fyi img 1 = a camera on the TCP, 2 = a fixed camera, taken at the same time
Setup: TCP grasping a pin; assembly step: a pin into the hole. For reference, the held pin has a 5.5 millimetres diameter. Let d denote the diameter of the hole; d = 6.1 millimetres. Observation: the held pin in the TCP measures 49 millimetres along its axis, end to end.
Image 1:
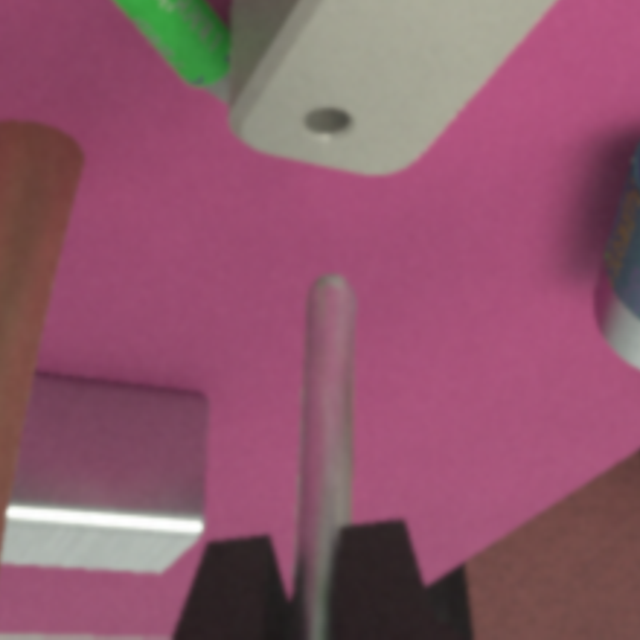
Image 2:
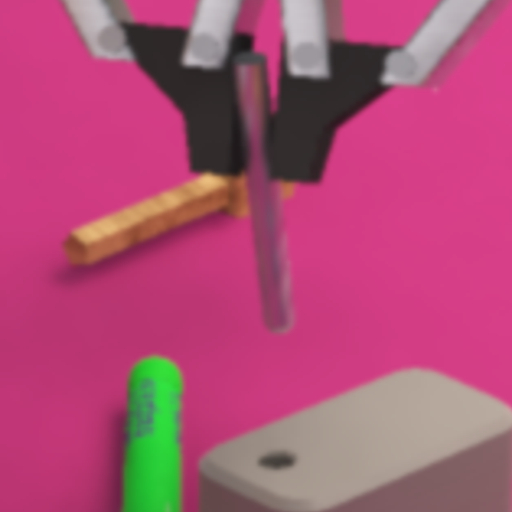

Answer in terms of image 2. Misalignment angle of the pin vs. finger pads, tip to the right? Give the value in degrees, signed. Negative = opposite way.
5
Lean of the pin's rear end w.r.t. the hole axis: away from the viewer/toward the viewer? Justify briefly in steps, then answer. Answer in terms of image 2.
Tip at [280, 331]
30 mm back along its center line: [261, 167]
If it were straight, that would be at [282, 162]
The difference has a component of 4.2 px toward the viewer
At about 2.39 px/mm, that's 4.2 / 2.39 = 1.8 mm
Its rear end leans asin(1.8 / 30) = 3° that way, so its tip points away from the viewer
Answer: Toward
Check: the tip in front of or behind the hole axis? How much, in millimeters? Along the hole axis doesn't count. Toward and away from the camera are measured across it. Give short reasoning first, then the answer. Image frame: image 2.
Image 2: tip at [280, 331], hole at [276, 459]
Image 1: tip at [331, 275], hole at [327, 124]
Let g be the gap along the axis, d the offset away from image 2's camera, and s the offset to the right in image 2
s ≈ 0.5 mm
In image 2 it looks 20.9 mm out along the axis: 0.89 g + 0.45 d = 20.9
In image 1 it looks 16.8 mm out along the axis: 0.81 g - 0.55 d - 0.2 s = 16.8
Solving: g = 22.4 mm, d = 2.2 mm
Answer: 2.2 mm behind
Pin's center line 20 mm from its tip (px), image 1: [325, 471]
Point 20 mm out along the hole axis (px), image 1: [334, 267]
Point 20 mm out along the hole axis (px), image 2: [277, 349]
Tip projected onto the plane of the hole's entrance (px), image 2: [278, 453]
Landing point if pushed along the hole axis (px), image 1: [323, 114]
